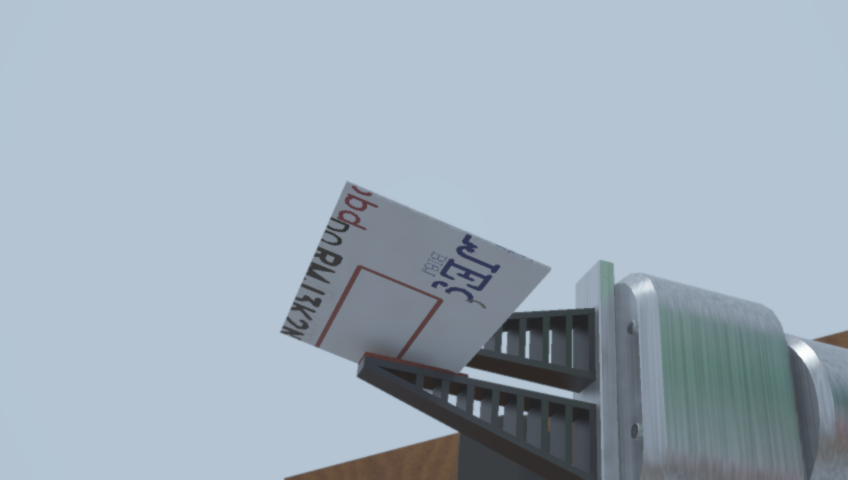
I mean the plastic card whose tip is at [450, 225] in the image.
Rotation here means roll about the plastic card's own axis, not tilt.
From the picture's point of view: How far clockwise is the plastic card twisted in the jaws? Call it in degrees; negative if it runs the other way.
10
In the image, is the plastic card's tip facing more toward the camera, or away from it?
Toward
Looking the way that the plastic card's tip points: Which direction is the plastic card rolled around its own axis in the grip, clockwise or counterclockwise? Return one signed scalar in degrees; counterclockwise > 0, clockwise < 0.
10
